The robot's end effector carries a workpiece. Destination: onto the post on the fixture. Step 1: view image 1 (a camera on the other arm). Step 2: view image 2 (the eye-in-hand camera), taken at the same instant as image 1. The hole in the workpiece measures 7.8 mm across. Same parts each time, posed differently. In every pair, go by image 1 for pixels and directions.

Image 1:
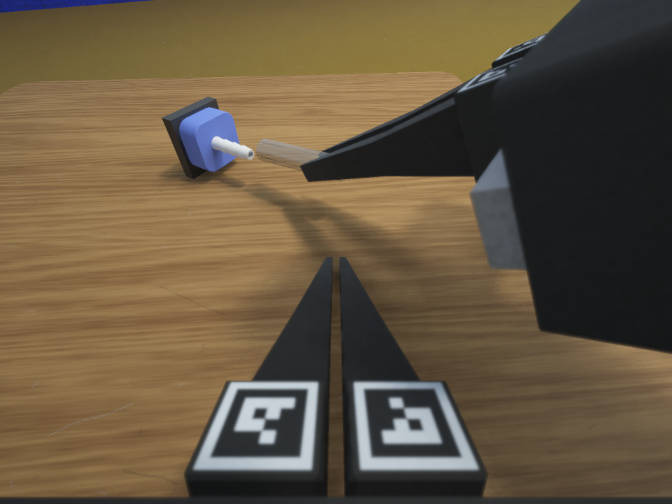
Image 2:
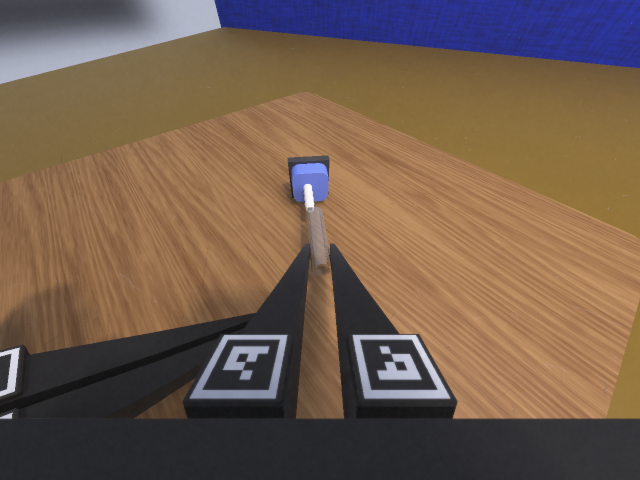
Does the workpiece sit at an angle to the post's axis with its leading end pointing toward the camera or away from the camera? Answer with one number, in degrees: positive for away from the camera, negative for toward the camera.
2.9

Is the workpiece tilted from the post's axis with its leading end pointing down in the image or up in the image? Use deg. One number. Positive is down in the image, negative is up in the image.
3.5
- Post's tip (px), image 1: [250, 154]
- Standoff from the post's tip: 7.4 mm

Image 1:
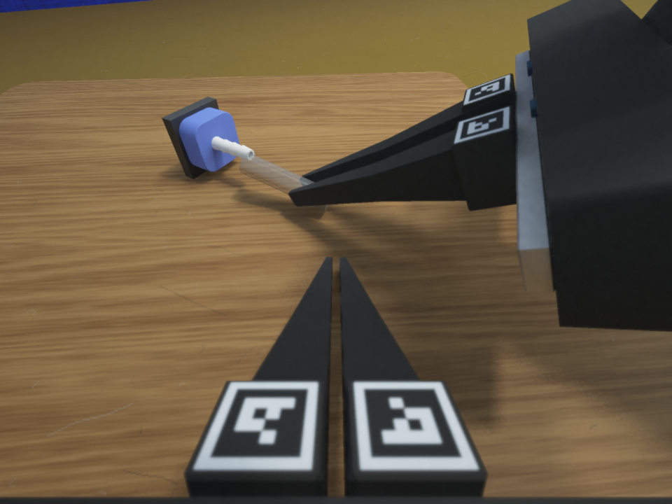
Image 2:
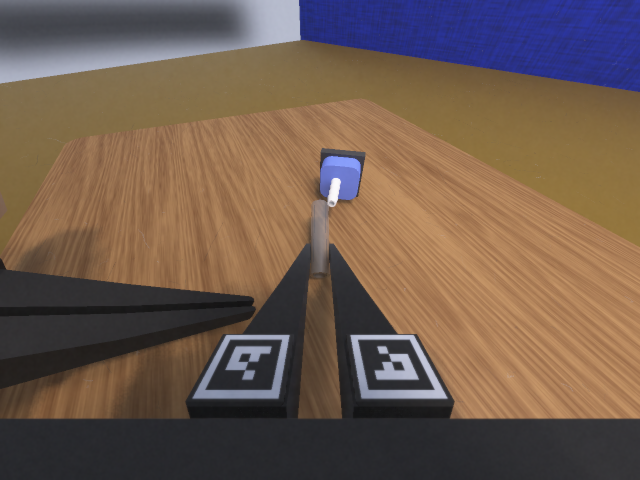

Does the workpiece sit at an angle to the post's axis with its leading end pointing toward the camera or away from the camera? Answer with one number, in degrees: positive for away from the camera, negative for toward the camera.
-16.3

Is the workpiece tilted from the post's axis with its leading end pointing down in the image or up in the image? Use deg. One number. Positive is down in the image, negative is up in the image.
-4.8
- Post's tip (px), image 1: [250, 154]
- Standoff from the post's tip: 2.4 mm

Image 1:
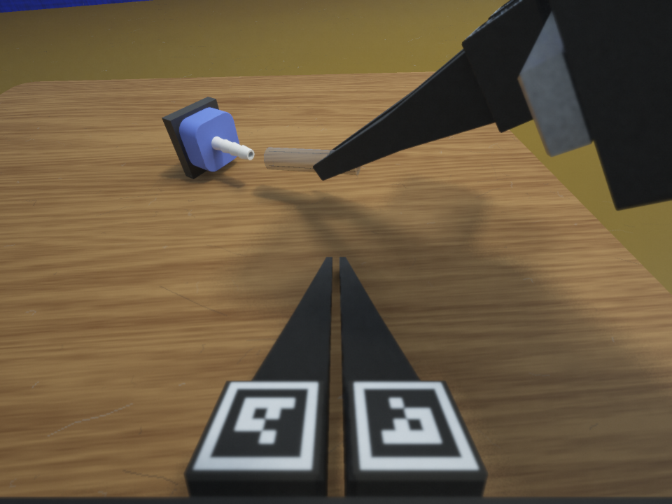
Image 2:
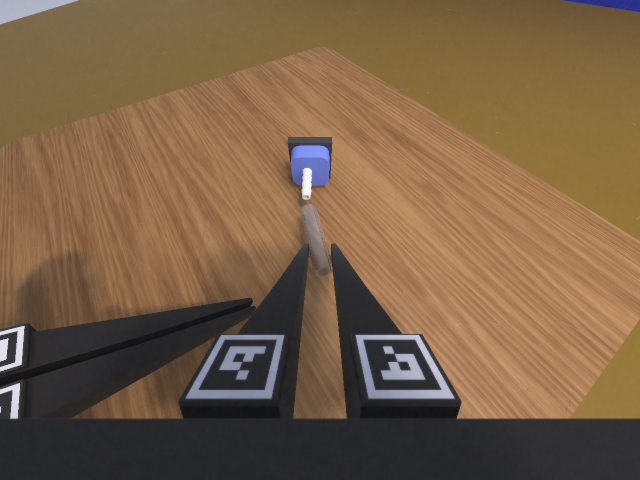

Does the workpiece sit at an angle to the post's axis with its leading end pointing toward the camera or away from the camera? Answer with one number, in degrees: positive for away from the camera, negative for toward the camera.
-5.5

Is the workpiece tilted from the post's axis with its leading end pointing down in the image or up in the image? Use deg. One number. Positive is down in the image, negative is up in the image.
13.5
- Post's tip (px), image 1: [250, 154]
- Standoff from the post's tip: 11.6 mm
